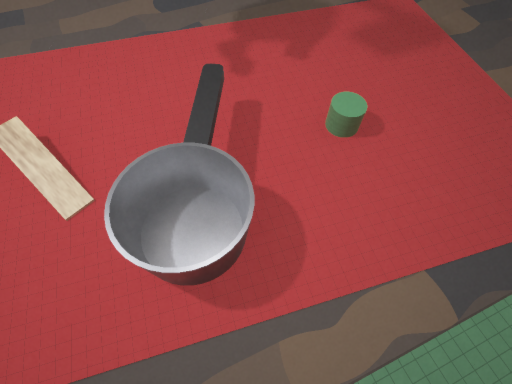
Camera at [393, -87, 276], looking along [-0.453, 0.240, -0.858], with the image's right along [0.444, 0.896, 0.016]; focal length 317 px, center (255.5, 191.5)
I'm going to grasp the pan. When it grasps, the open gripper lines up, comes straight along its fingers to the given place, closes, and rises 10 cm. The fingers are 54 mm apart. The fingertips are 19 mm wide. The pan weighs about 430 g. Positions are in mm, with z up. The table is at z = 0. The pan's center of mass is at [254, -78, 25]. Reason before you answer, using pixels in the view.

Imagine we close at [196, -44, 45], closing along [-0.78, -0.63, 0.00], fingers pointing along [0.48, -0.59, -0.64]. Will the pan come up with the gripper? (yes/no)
Open fingertips: [174, 129] and [225, 148]
Their height above the table: 45 mm
Way in: clear.
The fingers overlap it by 29 mm from their tips.
Width at the pads: 32 mm
Once gripped, the pads press on it head-on.
Weight: about 430 g
Center of mass: [190, 211]
The pads can hold that.
Answer: yes
